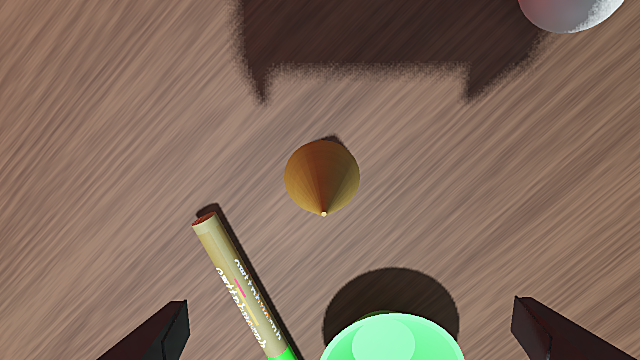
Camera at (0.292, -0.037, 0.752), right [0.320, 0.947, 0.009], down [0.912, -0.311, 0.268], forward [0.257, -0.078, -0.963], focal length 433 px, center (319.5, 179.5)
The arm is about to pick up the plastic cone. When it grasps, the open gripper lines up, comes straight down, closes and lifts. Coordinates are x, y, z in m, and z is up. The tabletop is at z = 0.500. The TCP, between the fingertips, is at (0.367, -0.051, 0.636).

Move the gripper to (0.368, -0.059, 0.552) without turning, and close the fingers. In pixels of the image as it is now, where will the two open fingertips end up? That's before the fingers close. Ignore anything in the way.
(222, 226) and (422, 224)

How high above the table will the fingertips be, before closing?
0.052 m

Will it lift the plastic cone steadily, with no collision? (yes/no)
no
